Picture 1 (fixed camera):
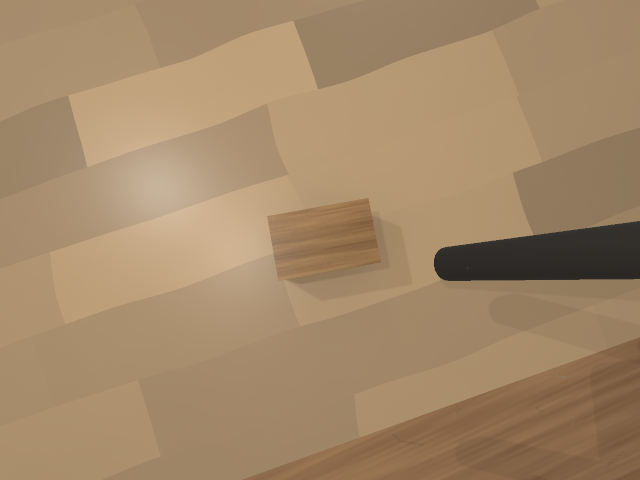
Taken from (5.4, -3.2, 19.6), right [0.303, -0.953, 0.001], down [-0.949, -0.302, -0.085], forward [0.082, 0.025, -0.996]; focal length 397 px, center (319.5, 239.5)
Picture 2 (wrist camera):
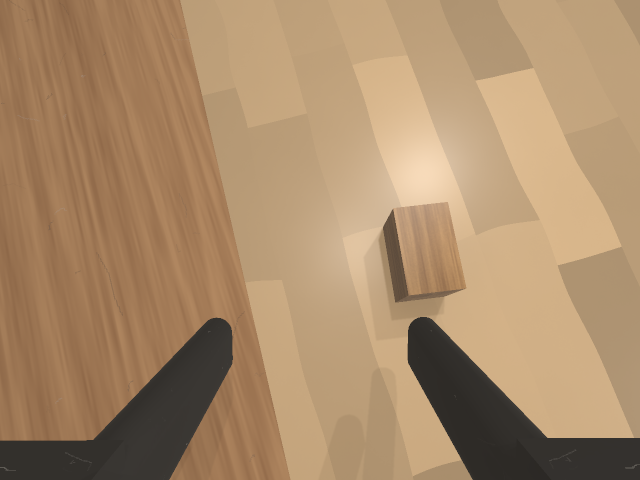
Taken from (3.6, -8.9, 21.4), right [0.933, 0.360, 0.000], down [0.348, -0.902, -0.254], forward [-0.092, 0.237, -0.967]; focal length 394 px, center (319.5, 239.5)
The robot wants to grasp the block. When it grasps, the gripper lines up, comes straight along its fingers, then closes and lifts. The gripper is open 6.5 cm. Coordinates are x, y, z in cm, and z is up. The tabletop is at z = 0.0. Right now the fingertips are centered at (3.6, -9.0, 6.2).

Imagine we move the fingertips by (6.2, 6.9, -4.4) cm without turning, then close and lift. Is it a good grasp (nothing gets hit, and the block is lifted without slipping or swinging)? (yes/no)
no

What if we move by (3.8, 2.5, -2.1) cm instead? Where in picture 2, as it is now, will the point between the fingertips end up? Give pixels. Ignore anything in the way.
(423, 322)

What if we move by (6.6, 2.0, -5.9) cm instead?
(453, 353)

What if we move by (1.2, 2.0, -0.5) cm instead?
(366, 306)

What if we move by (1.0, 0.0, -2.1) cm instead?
(343, 353)

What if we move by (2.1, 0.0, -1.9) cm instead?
(367, 363)

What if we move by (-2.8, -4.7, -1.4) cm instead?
(210, 433)
